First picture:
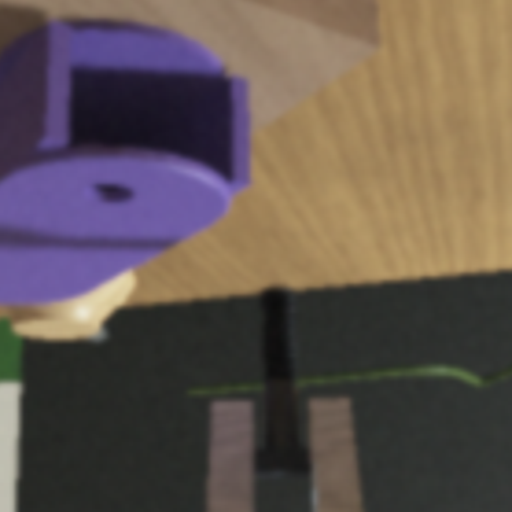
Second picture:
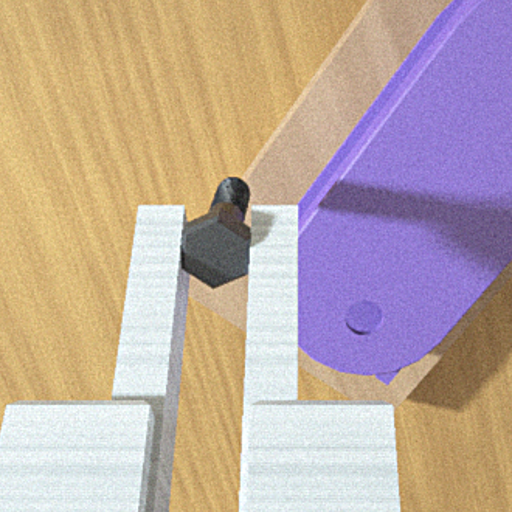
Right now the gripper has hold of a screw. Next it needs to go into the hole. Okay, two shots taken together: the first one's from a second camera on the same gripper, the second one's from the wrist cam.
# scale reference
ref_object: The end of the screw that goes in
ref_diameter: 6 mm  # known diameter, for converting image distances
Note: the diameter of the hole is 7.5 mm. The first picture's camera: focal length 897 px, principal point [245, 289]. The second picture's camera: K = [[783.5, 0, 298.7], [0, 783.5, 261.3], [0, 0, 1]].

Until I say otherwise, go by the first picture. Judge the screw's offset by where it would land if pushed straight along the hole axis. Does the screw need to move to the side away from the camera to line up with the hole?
No

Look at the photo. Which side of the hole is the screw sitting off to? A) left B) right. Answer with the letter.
B

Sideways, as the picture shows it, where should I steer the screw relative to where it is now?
Further left

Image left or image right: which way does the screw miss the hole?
Image right
